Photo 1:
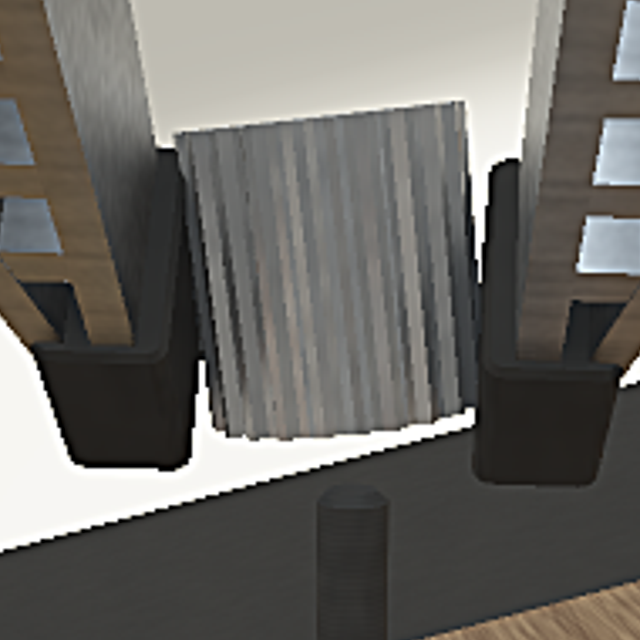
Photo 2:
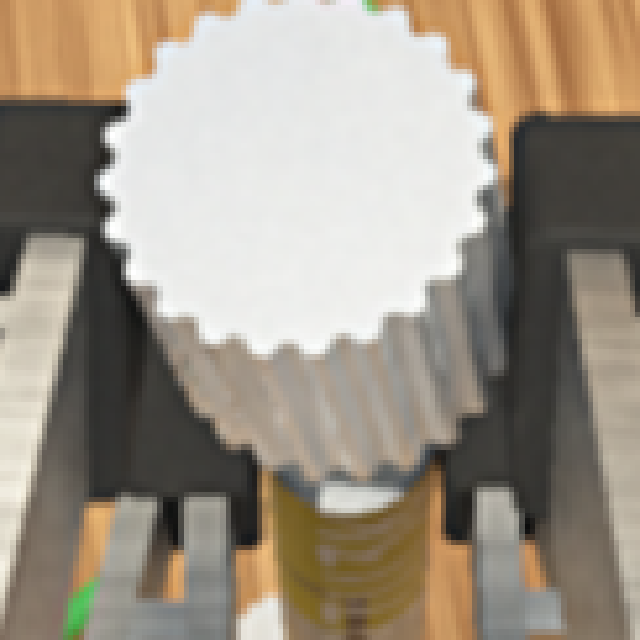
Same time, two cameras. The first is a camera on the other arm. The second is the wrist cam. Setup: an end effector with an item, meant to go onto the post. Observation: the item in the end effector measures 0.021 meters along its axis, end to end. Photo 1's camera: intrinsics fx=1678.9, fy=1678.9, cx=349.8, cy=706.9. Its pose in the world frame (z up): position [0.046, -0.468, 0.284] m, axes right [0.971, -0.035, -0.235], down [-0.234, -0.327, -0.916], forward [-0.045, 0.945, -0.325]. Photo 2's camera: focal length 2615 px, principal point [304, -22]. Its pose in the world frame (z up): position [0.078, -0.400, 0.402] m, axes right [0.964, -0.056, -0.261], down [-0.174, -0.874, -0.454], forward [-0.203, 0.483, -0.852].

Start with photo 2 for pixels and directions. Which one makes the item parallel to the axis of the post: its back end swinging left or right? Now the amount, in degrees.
Right, 6.4 deg
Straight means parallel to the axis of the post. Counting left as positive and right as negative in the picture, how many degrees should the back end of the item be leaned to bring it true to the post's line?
-6.4°
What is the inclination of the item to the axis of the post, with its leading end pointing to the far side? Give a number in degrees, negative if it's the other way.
-0.6
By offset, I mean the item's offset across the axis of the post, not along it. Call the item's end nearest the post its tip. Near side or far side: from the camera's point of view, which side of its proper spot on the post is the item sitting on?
Near side
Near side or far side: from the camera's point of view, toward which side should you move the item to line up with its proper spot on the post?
Far side
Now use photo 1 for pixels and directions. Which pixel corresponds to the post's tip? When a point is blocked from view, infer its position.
[352, 489]
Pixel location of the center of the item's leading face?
[349, 411]
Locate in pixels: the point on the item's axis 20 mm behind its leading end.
[319, 126]
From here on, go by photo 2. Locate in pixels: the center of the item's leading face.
[343, 310]
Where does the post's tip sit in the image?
[345, 240]
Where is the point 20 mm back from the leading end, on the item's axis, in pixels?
[297, 171]
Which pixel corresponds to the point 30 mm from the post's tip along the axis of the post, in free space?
[341, 23]
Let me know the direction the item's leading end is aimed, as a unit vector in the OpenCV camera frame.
[0.13, 0.47, 0.87]
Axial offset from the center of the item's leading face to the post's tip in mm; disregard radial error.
8 mm
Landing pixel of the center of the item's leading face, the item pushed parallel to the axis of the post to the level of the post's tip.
[344, 353]
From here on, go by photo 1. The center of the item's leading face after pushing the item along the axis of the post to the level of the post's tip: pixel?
[349, 511]
